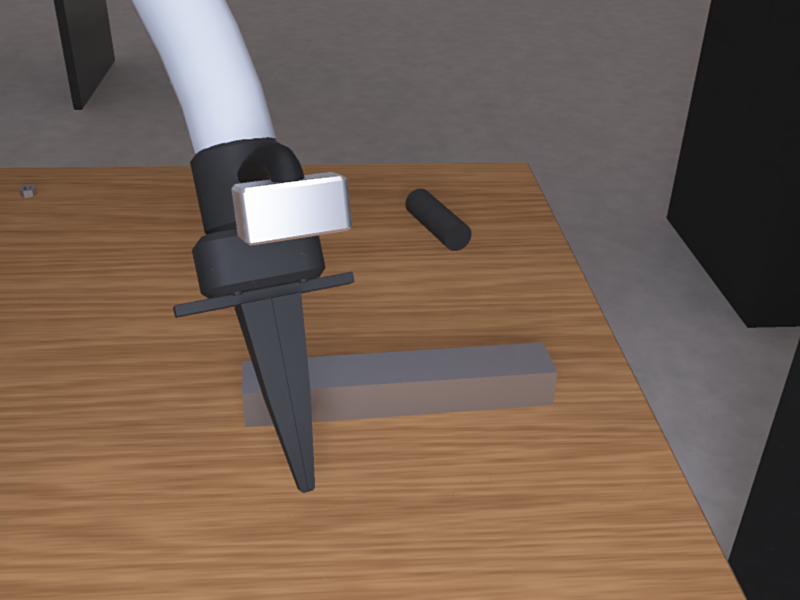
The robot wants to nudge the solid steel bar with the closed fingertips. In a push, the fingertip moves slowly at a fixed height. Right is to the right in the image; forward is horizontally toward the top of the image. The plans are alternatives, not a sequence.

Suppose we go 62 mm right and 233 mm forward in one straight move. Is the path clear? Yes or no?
No

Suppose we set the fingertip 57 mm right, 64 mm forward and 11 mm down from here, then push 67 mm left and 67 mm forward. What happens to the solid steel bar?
It slides, and turns clockwise by about 30° (seen from above).

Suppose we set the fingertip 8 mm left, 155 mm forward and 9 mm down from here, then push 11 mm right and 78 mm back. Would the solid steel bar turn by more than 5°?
Yes

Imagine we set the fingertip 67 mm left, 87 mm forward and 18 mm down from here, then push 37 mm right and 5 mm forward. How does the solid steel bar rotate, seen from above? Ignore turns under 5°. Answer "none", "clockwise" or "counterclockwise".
none

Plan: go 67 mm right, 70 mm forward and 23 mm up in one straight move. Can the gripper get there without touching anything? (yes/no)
yes

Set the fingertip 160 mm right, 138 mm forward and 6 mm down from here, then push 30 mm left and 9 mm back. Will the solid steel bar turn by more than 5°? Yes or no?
No

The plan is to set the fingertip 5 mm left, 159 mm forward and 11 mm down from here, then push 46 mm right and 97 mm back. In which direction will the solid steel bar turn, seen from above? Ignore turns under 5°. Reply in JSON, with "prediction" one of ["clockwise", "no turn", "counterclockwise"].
{"prediction": "counterclockwise"}

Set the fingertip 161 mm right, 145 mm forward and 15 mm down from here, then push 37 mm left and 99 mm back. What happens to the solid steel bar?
It slides, and turns clockwise by about 30° (seen from above).

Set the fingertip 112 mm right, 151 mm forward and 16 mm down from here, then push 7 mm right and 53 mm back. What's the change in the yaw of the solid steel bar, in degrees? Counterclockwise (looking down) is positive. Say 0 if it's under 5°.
-16

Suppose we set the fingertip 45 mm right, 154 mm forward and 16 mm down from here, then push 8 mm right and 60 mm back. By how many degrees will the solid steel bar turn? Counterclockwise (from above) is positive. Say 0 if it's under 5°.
-10

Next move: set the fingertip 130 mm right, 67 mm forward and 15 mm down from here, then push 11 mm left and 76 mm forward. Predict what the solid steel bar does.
It slides, and turns counterclockwise by about 30° (seen from above).

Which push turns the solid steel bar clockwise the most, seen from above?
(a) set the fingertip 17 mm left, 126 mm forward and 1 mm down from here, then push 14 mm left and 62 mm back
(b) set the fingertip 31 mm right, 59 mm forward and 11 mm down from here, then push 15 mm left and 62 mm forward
(b)
